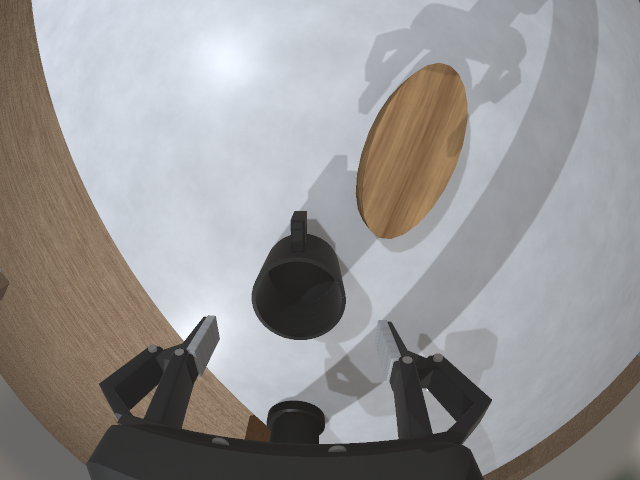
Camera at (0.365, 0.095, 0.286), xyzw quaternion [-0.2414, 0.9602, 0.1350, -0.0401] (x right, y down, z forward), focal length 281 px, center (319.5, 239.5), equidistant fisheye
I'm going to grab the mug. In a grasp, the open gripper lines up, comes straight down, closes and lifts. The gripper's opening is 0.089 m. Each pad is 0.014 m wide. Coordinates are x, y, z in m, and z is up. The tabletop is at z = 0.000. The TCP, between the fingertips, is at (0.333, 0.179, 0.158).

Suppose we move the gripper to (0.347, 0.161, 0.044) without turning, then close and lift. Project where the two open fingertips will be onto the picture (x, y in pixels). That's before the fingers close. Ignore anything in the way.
(251, 236) and (349, 237)

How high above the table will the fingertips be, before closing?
0.044 m

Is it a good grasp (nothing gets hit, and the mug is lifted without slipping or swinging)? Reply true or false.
true

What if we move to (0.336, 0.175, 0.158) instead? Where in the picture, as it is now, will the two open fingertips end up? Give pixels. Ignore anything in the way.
(215, 320) and (375, 324)

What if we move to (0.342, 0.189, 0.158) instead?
(200, 331) and (353, 338)

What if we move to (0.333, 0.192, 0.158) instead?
(212, 342) and (363, 347)

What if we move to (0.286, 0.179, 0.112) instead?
(296, 320) and (414, 318)

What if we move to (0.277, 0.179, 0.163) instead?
(306, 371) and (448, 363)

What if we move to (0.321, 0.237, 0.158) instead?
(210, 391) and (341, 399)

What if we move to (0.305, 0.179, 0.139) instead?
(266, 329) and (404, 329)

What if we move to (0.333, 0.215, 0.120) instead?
(219, 332) and (338, 337)
